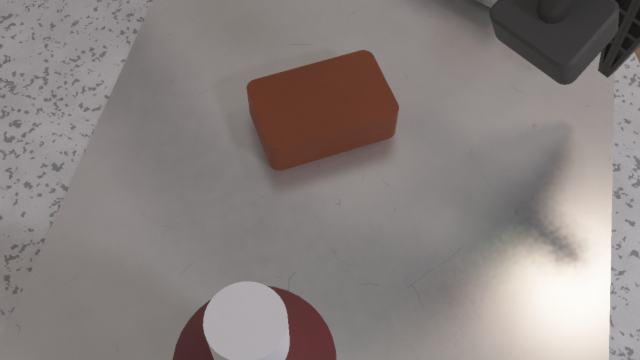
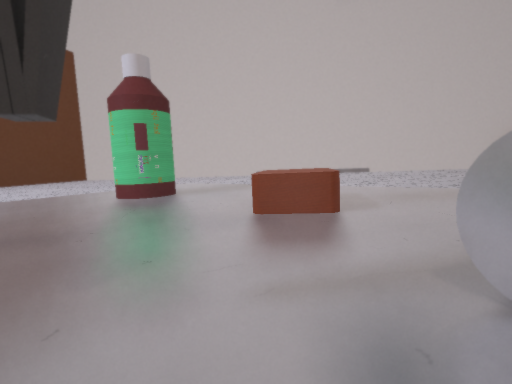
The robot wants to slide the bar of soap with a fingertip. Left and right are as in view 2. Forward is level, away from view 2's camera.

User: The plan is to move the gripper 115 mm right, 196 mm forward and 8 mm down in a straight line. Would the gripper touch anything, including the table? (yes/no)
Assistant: no
